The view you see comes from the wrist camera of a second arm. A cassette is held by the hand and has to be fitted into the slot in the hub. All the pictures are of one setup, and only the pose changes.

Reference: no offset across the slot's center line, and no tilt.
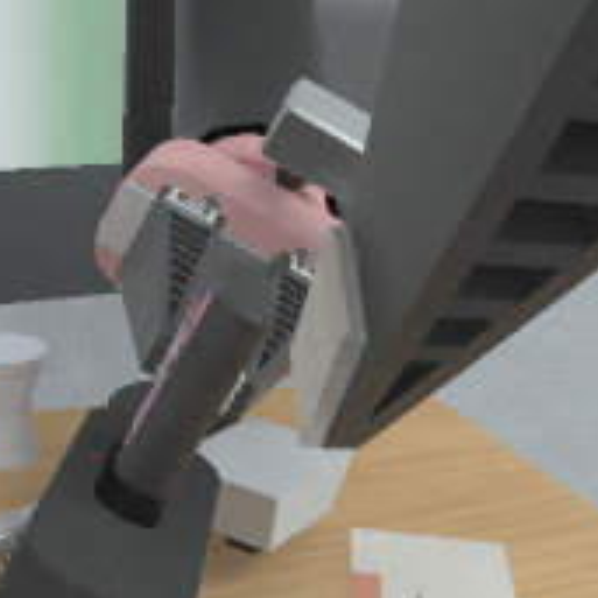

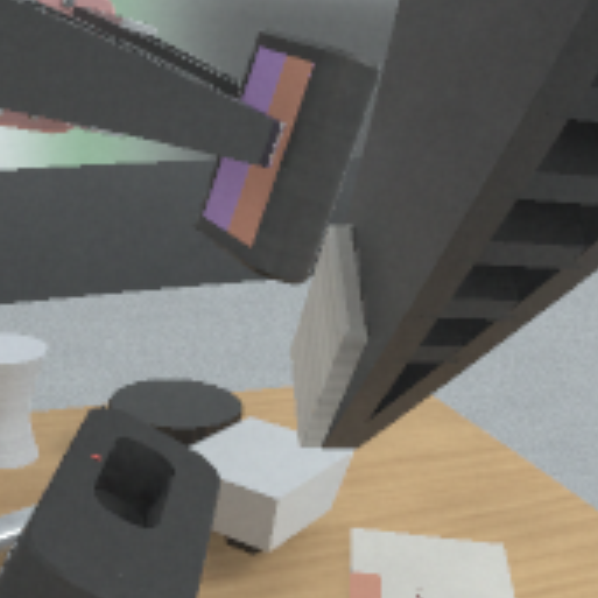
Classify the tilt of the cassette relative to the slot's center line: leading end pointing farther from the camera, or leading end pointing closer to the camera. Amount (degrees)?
4° closer

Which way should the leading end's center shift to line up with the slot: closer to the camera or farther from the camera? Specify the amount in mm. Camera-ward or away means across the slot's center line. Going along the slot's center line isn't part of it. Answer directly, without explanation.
1 mm closer

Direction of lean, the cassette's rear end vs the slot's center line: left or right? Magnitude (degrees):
11° left

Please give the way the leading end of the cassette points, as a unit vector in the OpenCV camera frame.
[-0.29, 0.88, 0.39]

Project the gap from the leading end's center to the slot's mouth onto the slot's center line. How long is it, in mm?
67 mm

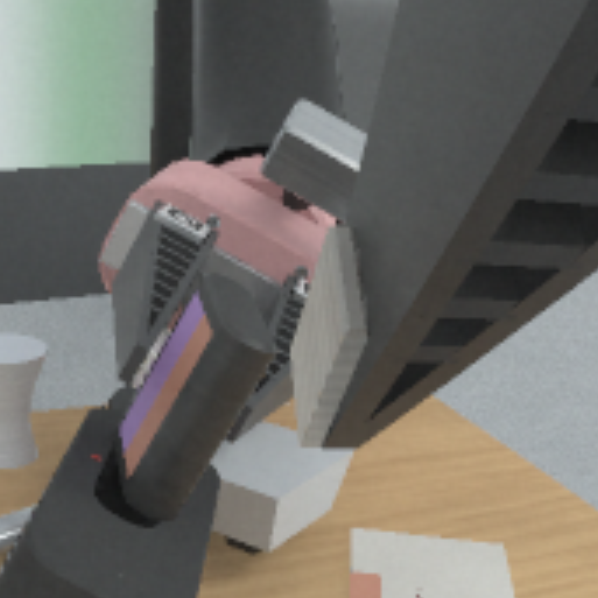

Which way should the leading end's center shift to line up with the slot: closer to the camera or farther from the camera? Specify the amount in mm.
3 mm closer

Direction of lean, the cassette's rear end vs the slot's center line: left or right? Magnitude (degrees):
0°

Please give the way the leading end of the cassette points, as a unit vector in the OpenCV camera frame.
[-0.43, 0.77, 0.46]

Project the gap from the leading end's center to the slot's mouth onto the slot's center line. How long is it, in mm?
0 mm

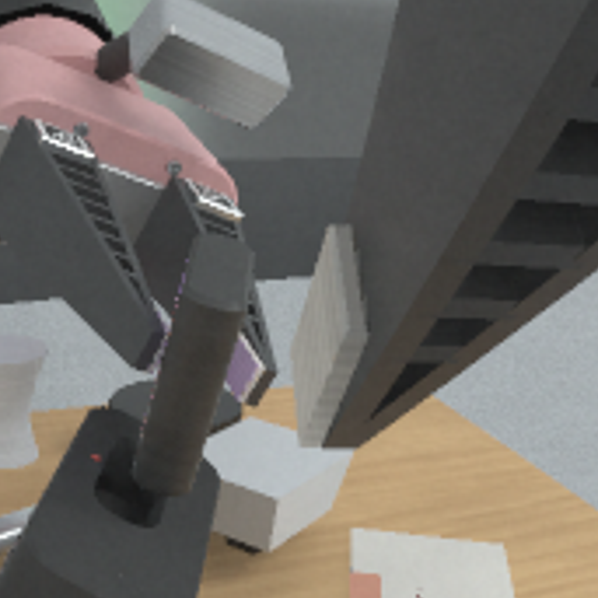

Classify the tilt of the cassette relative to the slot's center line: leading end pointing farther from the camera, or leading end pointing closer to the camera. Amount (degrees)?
9° farther

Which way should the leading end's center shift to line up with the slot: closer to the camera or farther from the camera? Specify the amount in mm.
1 mm farther

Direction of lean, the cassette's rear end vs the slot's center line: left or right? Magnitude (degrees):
12° left

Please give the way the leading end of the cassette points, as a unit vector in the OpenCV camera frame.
[-0.20, 0.79, 0.58]

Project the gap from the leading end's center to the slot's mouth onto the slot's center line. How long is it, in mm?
12 mm

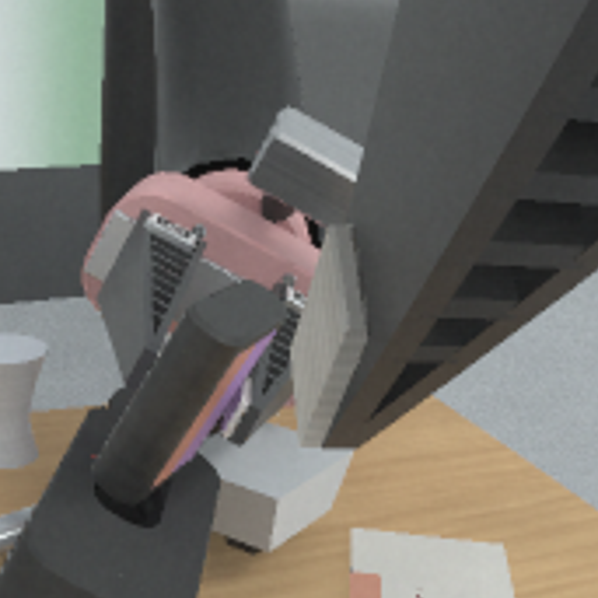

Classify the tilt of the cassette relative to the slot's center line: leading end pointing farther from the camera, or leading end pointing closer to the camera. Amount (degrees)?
7° farther

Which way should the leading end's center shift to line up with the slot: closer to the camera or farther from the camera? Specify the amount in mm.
0 mm

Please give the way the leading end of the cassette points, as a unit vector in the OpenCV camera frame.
[-0.43, 0.70, 0.57]

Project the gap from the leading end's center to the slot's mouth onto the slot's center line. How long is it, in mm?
3 mm
